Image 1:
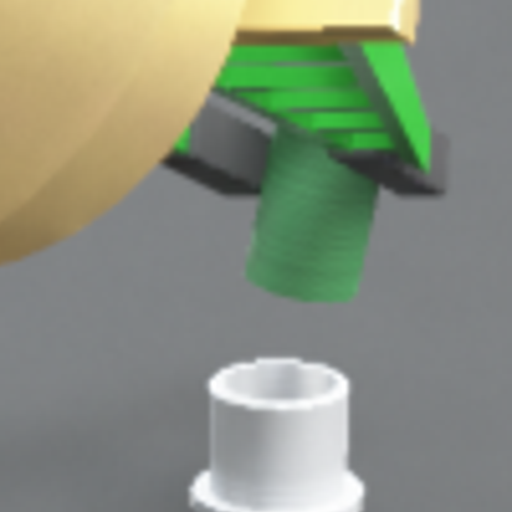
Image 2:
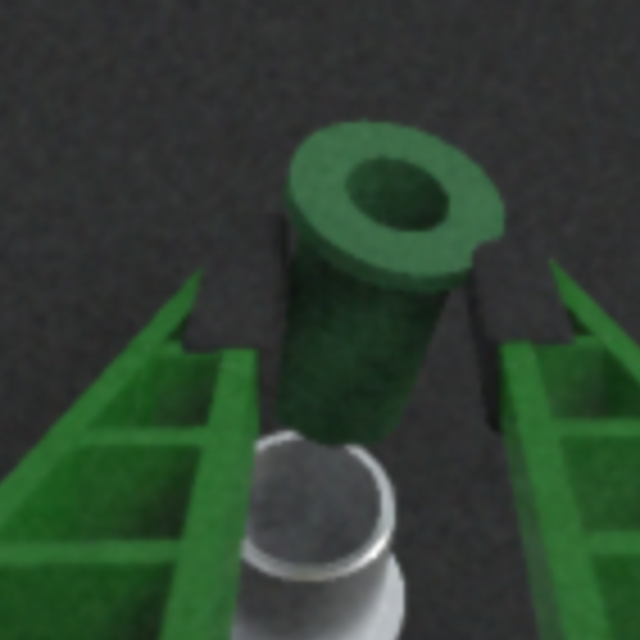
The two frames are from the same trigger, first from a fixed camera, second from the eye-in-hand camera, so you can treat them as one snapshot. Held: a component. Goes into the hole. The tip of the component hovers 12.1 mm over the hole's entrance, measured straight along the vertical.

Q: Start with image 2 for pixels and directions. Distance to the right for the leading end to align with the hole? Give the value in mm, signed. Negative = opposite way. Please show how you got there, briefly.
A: Leading end at (331, 386), hole at (306, 499)
Gap along the axis ≈ 12.1 mm
Pushed straight in, it lands at (323, 473)
Its miss has a component of 14.4 px to the right
Scale that way ≈ 10.59 px/mm
Offset = 14.4 / 10.59 = 1.4 mm
So: -1.4
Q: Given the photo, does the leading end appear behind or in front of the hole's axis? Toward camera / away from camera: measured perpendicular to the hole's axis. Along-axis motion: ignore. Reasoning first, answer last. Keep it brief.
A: Image 2: leading end at (331, 386), hole at (306, 499)
Image 1: leading end at (300, 281), hole at (279, 382)
Let g be the gap along the axis, d the offset away from image 2's camera, and s the offset to the right in image 2
s ≈ 1.4 mm
In image 2 it looks 9.8 mm out along the axis: 0.61 g + 0.79 d - 0.01 s = 9.8
In image 1 it looks 12.2 mm out along the axis: 0.94 g + 0.31 d - 0.12 s = 12.2
Solving: g = 12.2 mm, d = 3.0 mm
So: Behind
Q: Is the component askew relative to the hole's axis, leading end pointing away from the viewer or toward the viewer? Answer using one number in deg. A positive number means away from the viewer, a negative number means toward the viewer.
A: -2
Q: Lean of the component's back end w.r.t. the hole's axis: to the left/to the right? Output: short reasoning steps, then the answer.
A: Leading end at (331, 386)
20 mm back along its center line: (387, 224)
If it were straight, that would be at (346, 224)
The difference has a component of 41.0 px to the right
At about 11.75 px/mm, that's 41.0 / 11.75 = 3.5 mm
Its back end leans asin(3.5 / 20) = 10° that way, so its leading end points to the left
So: Right
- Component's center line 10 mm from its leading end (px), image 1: (316, 204)
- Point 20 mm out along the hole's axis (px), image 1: (282, 224)
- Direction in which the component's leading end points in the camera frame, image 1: [-0.15, 0.89, 0.42]
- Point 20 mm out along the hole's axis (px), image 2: (319, 349)
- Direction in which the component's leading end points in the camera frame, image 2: [-0.24, 0.84, 0.49]
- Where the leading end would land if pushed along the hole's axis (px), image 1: (298, 376)
